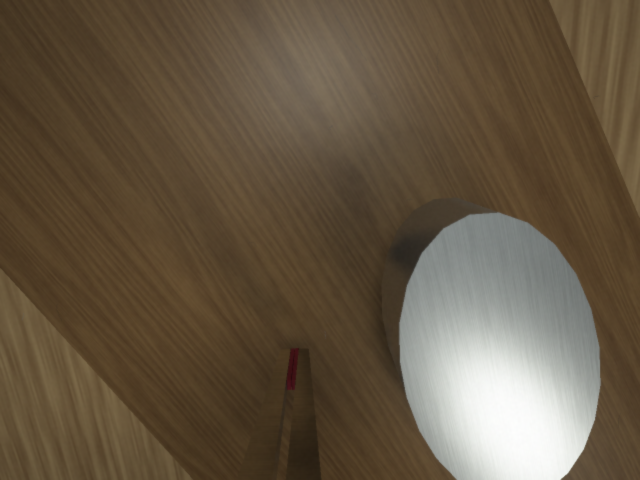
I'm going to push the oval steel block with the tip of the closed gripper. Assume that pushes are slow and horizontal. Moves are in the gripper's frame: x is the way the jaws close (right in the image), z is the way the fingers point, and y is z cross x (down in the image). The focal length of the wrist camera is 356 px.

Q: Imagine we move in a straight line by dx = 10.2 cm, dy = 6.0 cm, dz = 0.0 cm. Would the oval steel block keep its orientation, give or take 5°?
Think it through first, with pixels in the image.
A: The push goes from (295, 352) to (498, 449).
In the image, it goes mostly right.
The center of mass is at (479, 345). Projected to the push's height, it's at (475, 340).
The push's line passes below the center of mass.
Pushing right, below the center of mass, turns it counterclockwise.
Answer: No
